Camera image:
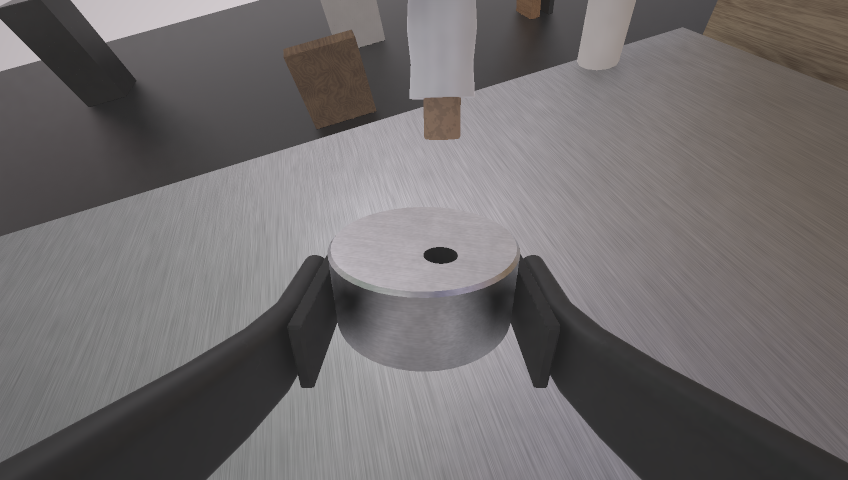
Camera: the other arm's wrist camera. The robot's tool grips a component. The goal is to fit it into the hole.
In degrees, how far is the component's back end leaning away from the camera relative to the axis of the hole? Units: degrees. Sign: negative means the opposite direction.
5
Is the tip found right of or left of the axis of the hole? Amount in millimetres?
left, 0.1 mm
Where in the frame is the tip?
x=442, y=138
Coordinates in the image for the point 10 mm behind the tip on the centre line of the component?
x=441, y=65
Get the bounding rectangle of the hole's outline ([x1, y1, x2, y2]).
[423, 247, 457, 263]
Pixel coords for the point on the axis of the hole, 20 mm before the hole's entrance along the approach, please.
x=443, y=141
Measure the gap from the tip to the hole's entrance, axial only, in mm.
20.5 mm
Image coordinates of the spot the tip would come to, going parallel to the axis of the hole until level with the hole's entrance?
x=439, y=255
